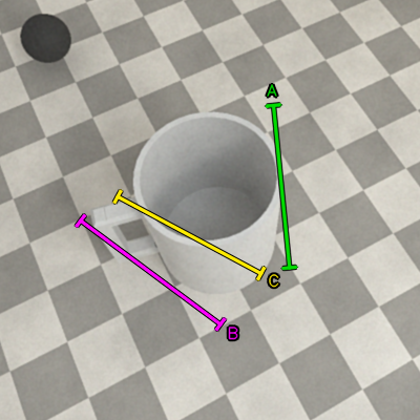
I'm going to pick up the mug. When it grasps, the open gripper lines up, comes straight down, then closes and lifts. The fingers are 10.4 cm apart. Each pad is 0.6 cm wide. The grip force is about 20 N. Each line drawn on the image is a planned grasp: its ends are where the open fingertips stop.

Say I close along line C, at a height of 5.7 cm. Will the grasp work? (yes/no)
yes
